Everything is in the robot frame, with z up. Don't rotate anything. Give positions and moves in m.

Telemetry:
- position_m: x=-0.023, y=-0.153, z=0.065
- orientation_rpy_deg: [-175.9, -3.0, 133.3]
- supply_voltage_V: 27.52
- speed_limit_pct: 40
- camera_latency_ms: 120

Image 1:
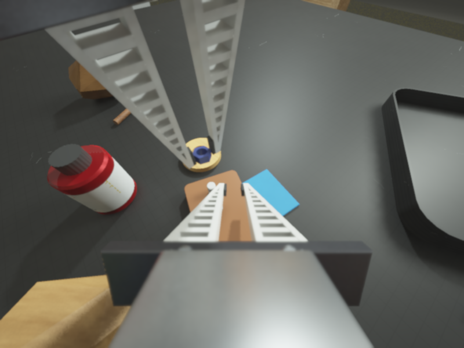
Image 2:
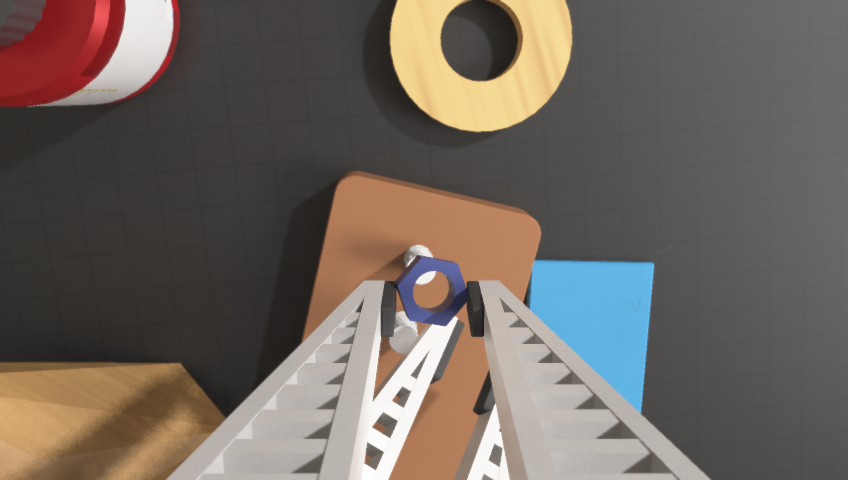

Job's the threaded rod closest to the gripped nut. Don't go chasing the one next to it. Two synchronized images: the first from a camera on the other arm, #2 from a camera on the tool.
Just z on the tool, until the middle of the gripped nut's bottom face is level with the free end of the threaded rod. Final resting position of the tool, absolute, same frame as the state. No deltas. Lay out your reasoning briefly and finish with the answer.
Now at x=-0.023, y=-0.153, z=0.065
Move by x=0.000, y=0.000, z=-0.036
x: -0.023 + 0.000 = -0.023
y: -0.153 + 0.000 = -0.153
z: 0.065 - 0.036 = 0.029
So: x=-0.023, y=-0.153, z=0.029
